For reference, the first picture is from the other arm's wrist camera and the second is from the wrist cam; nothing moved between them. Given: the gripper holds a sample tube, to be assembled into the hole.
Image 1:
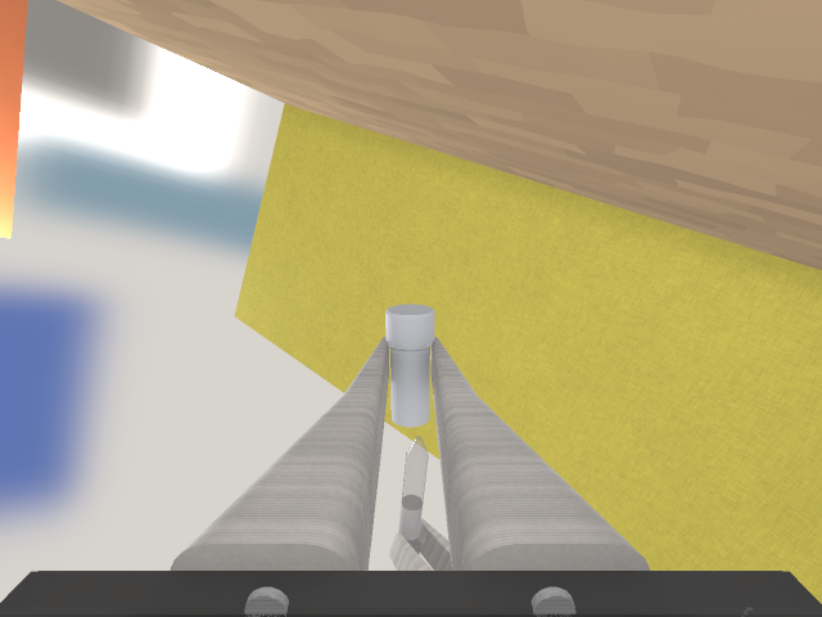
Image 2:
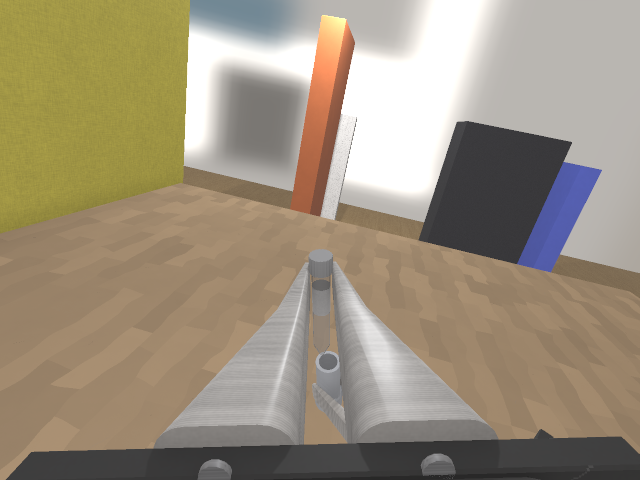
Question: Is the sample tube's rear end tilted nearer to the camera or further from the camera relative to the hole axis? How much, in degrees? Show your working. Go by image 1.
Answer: Tip at (419, 437)
30 mm back along its center line: (412, 503)
If it were straight, that would be at (418, 507)
The difference has a component of 3.8 px further from the camera
At about 1.77 px/mm, that's 3.8 / 1.77 = 2.1 mm
Its rear end leans asin(2.1 / 30) = 4° that way, so its tip points nearer to the camera
=> 4° further
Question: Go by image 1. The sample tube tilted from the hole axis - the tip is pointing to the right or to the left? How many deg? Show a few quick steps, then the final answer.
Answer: Tip at (419, 437)
30 mm back along its center line: (412, 503)
If it were straight, that would be at (418, 507)
The difference has a component of 6.9 px to the left
At about 2.61 px/mm, that's 6.9 / 2.61 = 2.6 mm
Its rear end leans asin(2.6 / 30) = 5° that way, so its tip points to the right
=> 5° right
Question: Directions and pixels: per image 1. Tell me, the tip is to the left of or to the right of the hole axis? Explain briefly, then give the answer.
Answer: Tip at (419, 437), hole at (410, 417)
Gap along the axis ≈ 8.7 mm
Pushed straight in, it lands at (419, 415)
Its miss has a component of 8.8 px to the right
Scale that way ≈ 2.81 px/mm
Offset = 8.8 / 2.81 = 3.1 mm
=> Right
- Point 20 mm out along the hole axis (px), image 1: (410, 467)
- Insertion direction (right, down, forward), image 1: [0.00, -0.96, -0.26]
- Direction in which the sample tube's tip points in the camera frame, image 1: [0.09, -0.94, -0.33]
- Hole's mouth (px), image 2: (328, 361)
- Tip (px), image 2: (321, 353)
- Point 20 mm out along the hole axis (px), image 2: (327, 337)
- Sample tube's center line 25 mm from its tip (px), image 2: (321, 317)
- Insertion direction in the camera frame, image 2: [0.02, 0.80, 0.61]
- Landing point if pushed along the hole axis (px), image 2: (322, 363)
